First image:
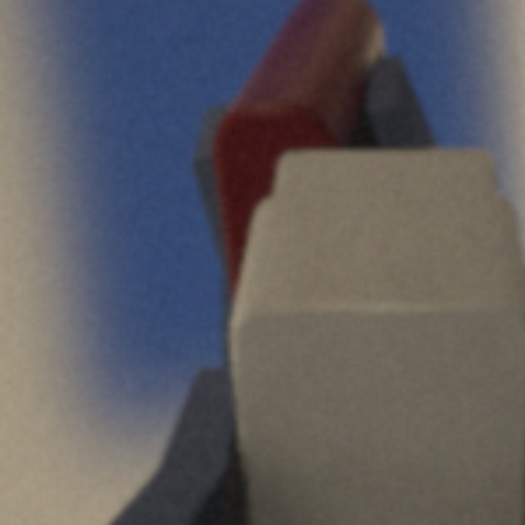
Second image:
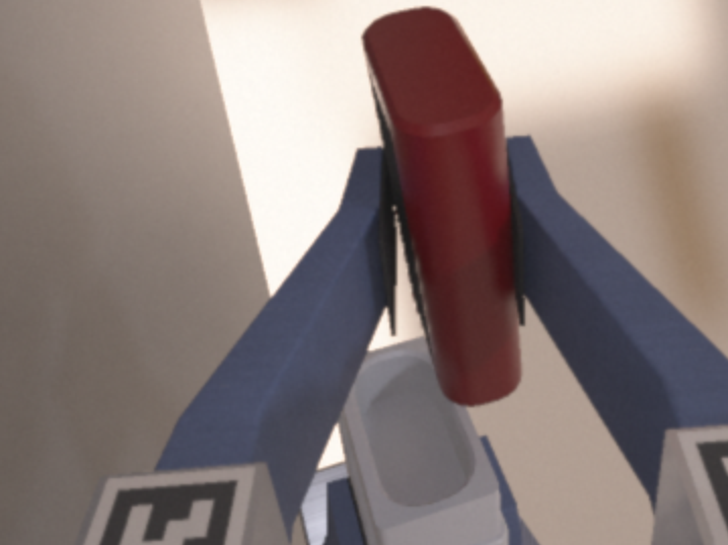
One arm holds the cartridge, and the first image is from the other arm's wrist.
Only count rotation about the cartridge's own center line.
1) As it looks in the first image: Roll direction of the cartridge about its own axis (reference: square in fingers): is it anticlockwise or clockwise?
clockwise
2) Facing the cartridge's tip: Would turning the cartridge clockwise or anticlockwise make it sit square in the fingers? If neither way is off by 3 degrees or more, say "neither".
anticlockwise
